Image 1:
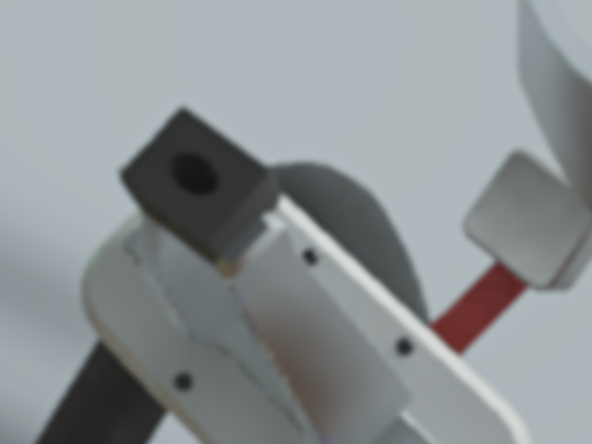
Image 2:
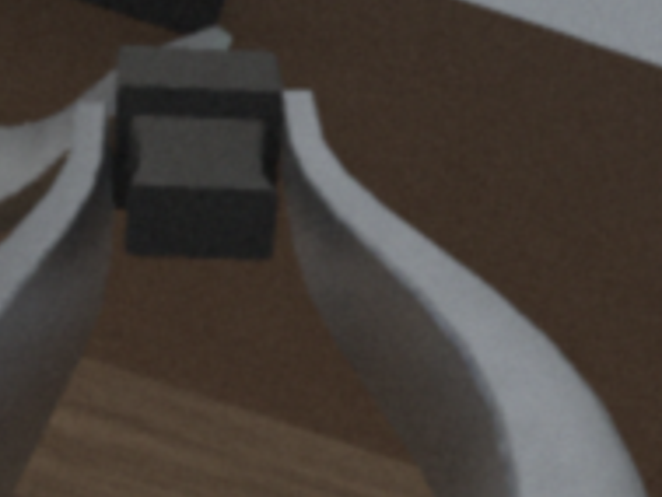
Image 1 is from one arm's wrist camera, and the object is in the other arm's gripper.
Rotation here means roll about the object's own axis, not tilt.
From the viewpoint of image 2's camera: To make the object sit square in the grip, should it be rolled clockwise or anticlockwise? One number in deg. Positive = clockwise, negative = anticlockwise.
-6
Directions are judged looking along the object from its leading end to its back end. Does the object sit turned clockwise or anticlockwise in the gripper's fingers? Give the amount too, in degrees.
6° anticlockwise
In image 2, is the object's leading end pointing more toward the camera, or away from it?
away
